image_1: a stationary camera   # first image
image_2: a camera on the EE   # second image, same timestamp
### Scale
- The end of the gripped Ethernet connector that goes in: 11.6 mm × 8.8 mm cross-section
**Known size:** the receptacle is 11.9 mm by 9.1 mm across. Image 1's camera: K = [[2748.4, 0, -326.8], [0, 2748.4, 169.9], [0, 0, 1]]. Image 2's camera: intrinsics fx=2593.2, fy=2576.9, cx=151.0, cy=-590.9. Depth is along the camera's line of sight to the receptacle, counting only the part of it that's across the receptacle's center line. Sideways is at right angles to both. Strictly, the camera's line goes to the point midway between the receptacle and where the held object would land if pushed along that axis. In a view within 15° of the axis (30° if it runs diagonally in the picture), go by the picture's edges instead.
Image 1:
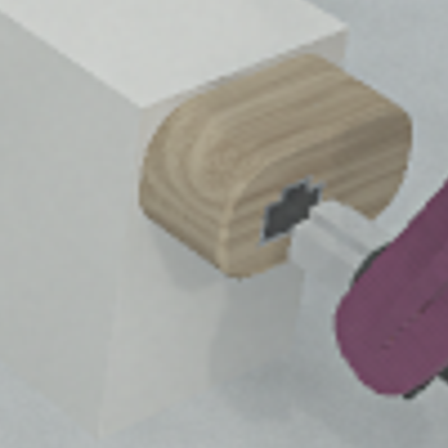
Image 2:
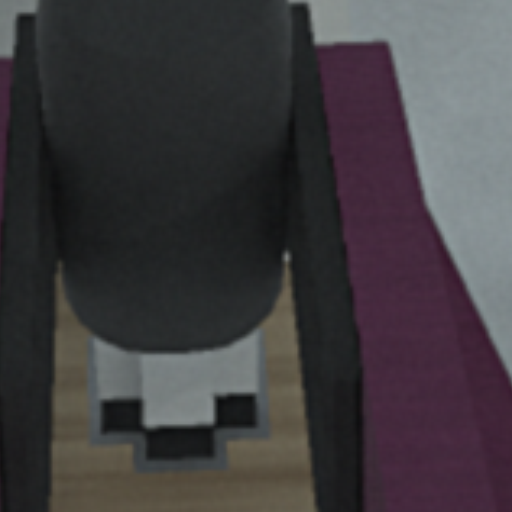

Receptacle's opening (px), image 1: x=291, y=213
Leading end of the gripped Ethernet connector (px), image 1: x=315, y=230
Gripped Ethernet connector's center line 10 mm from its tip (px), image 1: x=359, y=260
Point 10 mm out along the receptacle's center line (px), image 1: x=334, y=243
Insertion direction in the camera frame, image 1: [-0.55, -0.48, 0.68]
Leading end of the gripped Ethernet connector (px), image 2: x=176, y=354
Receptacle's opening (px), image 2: x=177, y=387
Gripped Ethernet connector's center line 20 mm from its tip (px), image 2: x=171, y=224
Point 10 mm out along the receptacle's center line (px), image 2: x=175, y=327
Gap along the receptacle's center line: 5.6 mm
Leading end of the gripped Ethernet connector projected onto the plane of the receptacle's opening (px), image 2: x=177, y=387
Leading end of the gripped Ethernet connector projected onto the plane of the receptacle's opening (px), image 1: x=291, y=213

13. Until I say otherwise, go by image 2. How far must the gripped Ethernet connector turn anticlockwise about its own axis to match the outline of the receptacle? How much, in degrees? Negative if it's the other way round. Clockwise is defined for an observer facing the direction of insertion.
0
